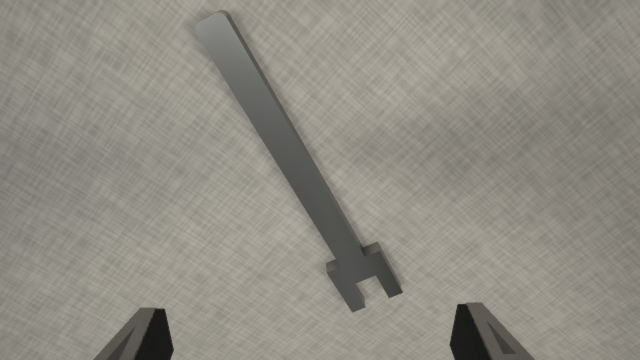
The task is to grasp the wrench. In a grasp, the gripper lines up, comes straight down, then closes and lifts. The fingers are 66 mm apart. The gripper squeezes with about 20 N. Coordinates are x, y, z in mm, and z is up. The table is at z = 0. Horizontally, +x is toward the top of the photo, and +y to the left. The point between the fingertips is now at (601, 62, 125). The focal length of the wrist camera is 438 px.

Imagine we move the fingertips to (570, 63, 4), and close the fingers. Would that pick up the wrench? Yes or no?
Yes

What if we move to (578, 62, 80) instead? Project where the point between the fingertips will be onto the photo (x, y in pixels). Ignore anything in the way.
(311, 276)

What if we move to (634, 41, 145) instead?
(443, 267)

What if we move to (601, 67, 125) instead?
(292, 326)
